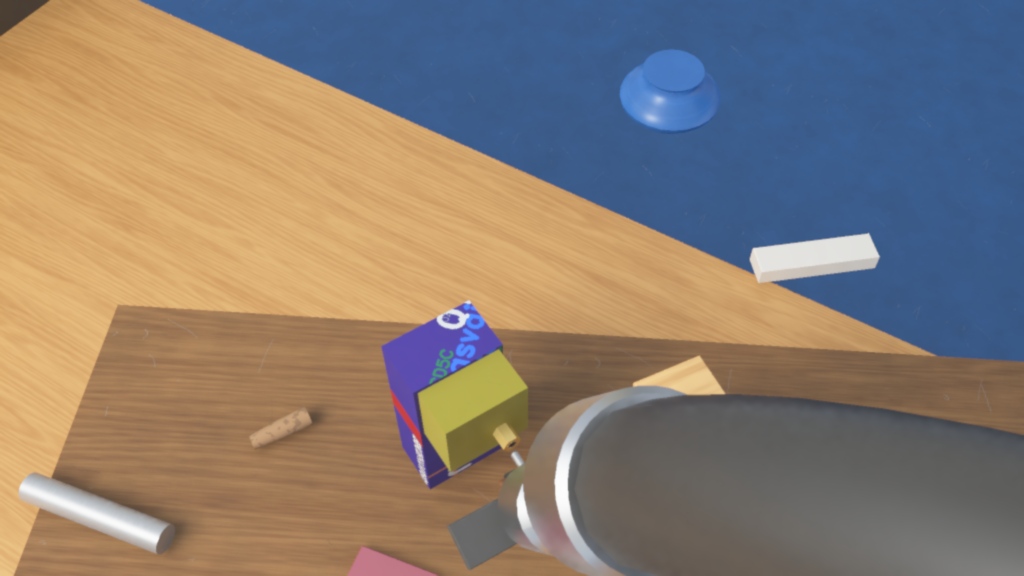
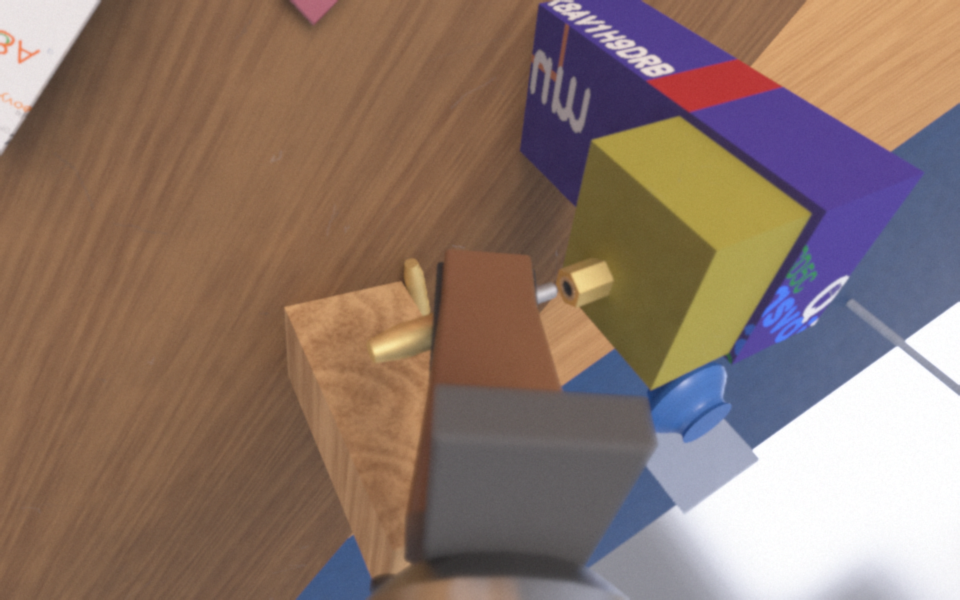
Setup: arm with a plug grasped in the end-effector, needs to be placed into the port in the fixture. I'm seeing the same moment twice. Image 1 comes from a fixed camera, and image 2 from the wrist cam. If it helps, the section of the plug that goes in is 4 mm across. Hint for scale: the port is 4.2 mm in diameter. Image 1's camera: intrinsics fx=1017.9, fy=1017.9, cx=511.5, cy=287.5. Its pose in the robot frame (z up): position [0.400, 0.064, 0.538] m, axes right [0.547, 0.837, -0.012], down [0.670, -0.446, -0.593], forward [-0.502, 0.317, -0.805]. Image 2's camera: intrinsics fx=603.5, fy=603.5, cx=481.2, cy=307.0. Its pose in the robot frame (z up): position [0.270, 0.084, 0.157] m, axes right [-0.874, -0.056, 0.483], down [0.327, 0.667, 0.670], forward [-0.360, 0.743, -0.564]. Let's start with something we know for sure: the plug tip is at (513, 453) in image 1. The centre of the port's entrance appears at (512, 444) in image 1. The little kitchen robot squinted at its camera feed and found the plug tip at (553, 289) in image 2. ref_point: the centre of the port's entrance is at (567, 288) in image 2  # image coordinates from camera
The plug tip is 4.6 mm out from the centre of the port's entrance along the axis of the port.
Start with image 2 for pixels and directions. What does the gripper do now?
Swing the plug's rear end 2° away from the viewer, pivoting on its tip. Shift the plug 1 mm toward the bottom of the picture and 2 mm away from the viewer. Then slide it straight in.
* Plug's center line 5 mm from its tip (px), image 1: (518, 460)
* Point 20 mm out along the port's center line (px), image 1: (534, 475)
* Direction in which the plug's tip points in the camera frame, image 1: [-0.50, -0.69, 0.52]
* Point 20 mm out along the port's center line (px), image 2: (497, 314)
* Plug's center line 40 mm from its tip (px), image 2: (401, 341)
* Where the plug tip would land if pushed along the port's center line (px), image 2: (569, 283)
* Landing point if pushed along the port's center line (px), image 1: (508, 446)
